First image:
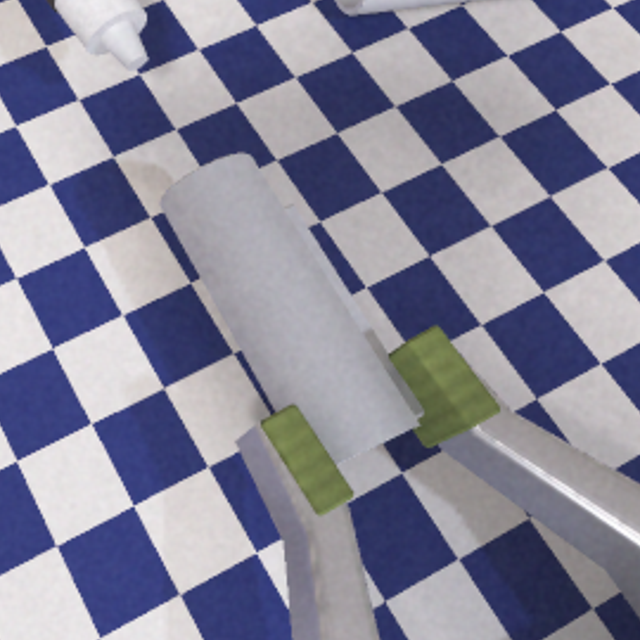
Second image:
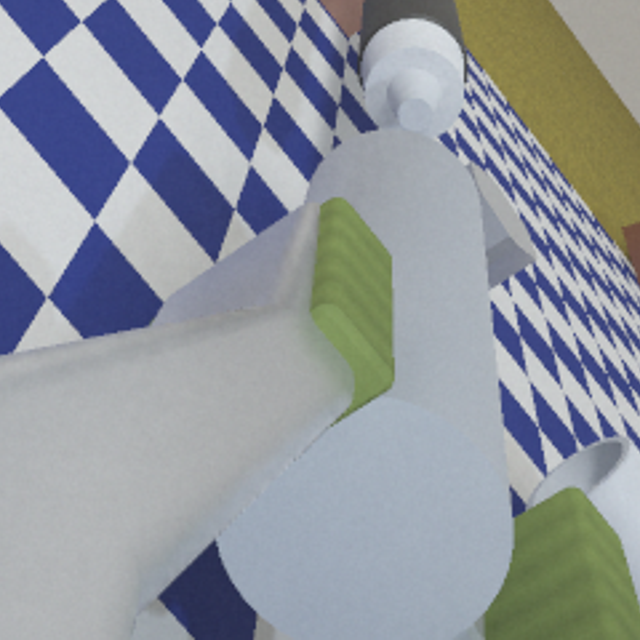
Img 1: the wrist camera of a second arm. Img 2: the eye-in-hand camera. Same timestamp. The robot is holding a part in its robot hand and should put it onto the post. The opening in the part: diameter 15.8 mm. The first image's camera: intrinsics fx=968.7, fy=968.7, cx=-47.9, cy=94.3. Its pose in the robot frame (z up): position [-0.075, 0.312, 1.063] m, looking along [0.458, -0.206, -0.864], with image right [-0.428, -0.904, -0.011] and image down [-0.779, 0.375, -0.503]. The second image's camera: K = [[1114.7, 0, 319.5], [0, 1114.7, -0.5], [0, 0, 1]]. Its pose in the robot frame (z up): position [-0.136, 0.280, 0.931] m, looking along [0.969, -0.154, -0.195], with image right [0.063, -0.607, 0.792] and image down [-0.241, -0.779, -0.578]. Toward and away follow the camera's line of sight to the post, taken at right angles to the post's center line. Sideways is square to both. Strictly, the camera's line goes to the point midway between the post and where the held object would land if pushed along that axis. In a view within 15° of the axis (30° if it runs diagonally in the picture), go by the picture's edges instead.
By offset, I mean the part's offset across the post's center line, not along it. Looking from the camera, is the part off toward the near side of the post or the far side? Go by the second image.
Far side
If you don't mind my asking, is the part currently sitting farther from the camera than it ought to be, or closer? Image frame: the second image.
farther
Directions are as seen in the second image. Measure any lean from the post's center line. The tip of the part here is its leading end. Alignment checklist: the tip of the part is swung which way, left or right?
right
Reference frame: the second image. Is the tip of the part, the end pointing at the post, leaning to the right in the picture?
Yes
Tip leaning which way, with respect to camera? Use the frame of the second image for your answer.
Away from the camera.
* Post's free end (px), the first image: (137, 63)
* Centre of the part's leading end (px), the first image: (205, 180)
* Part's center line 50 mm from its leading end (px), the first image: (360, 443)
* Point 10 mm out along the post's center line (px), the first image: (165, 103)
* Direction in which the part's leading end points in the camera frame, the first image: [-0.38, -0.80, 0.46]
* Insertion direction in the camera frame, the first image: [-0.43, -0.78, 0.46]
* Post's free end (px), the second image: (415, 114)
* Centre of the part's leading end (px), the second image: (392, 211)
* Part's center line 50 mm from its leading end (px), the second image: (363, 516)
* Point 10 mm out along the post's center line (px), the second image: (417, 142)
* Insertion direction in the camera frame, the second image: [0.06, -0.24, 0.97]
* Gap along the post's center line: 25.8 mm
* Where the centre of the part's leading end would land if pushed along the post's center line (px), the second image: (392, 127)
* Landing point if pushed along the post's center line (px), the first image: (133, 73)
